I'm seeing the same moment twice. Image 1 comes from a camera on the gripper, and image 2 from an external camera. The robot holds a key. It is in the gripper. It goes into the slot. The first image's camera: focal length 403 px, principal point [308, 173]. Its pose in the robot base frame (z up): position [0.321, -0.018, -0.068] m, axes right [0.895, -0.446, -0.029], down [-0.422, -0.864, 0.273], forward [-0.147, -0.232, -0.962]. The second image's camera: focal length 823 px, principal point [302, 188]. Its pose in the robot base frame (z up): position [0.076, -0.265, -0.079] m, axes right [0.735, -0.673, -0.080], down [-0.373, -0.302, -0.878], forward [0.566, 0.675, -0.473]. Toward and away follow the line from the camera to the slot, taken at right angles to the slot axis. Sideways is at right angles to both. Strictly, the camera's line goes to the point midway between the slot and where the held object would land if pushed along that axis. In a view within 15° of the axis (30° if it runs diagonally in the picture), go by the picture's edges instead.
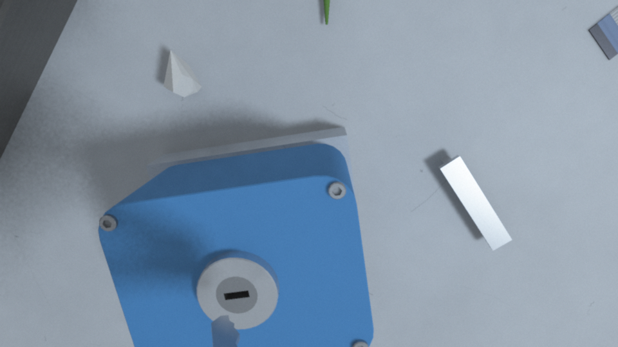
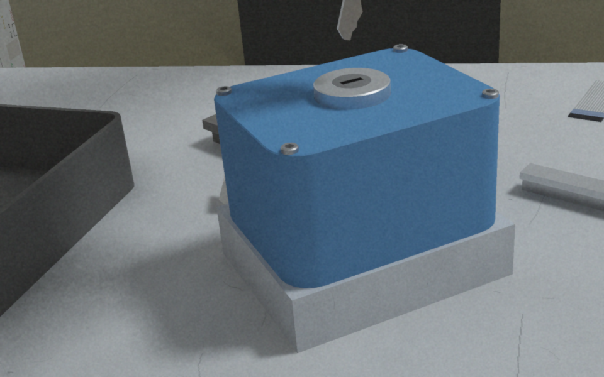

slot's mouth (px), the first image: [236, 295]
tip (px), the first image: [224, 318]
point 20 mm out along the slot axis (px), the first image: [222, 335]
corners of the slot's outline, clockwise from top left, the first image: [223, 293], [248, 290], [249, 297], [225, 300]
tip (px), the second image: [346, 39]
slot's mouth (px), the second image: [351, 81]
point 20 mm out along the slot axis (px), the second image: [348, 25]
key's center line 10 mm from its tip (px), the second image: [352, 10]
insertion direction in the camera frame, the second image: [0.08, 0.88, 0.47]
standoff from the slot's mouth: 15 mm
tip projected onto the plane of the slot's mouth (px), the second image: [348, 79]
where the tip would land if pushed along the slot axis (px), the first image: [234, 290]
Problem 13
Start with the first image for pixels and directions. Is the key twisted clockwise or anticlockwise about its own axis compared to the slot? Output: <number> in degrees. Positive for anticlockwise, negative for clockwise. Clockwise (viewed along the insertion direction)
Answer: -11
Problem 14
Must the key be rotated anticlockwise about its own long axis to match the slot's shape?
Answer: yes
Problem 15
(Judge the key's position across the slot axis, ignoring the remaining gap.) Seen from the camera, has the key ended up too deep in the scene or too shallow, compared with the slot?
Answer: Too shallow
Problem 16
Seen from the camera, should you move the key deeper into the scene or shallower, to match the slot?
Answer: Deeper
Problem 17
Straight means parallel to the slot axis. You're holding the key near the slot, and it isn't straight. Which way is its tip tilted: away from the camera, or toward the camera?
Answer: away
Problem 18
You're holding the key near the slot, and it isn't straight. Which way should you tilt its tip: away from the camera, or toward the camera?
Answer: toward
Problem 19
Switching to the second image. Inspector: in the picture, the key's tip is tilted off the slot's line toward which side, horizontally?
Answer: Left
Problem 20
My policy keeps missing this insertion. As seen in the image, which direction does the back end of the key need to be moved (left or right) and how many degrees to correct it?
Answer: Left, 15 degrees
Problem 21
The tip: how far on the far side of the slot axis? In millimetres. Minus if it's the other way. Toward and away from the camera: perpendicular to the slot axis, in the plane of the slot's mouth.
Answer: +1
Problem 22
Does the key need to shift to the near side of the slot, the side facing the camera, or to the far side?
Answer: near
